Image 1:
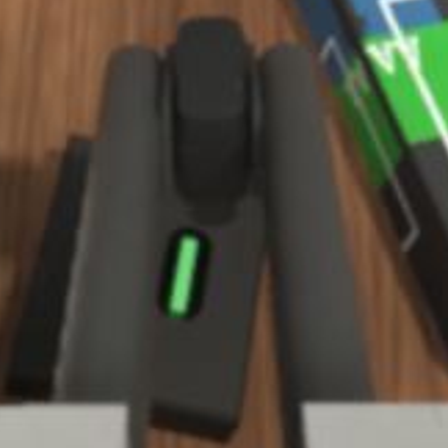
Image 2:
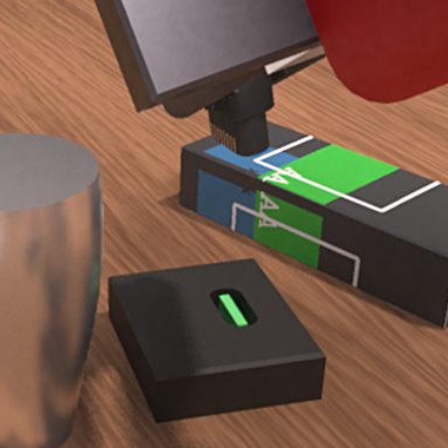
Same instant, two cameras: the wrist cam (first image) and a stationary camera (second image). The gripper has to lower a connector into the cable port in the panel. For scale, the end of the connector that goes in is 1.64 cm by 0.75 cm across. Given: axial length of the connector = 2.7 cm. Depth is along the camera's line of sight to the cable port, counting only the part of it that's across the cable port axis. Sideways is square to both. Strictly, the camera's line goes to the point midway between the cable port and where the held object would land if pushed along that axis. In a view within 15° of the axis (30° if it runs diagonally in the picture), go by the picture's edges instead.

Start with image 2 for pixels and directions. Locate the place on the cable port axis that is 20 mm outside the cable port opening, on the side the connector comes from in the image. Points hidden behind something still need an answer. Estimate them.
[237, 232]
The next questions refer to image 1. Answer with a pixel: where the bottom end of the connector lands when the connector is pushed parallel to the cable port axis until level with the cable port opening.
[165, 293]
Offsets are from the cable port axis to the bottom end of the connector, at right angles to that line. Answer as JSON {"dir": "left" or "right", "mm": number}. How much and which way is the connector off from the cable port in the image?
{"dir": "left", "mm": 2}
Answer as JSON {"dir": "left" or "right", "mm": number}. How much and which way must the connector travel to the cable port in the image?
{"dir": "right", "mm": 2}
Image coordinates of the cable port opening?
[184, 272]
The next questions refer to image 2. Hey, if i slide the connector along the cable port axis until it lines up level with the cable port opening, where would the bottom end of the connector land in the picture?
[229, 318]
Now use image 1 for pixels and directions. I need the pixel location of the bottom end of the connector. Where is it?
[212, 174]
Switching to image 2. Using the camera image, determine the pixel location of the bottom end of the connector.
[240, 141]
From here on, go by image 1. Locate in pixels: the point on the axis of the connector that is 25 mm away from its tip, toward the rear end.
[210, 77]
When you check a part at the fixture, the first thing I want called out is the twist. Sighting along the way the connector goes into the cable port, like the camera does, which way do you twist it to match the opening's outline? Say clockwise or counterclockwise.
clockwise
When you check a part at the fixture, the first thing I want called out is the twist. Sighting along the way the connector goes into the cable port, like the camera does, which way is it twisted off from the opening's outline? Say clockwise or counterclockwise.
counterclockwise
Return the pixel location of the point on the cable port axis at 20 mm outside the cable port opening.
[204, 223]
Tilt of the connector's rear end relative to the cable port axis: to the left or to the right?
left
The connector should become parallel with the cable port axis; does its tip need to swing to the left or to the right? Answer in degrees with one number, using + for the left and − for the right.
+10
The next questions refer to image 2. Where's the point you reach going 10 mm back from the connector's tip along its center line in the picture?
[234, 98]
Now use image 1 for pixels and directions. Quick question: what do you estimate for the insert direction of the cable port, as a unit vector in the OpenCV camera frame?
[-0.16, 0.57, 0.81]
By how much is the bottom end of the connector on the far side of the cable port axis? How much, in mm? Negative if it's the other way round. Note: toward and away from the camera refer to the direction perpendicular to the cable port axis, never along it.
-5
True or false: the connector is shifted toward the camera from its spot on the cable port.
True
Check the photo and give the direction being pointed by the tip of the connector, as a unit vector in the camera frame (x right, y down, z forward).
[0.02, 0.61, 0.79]
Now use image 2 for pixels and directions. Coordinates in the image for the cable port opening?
[233, 306]
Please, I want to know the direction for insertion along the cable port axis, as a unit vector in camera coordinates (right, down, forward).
[0.04, 0.87, 0.50]
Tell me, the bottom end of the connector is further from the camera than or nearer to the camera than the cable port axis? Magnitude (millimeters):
nearer, 5 mm
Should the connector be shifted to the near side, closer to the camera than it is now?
No
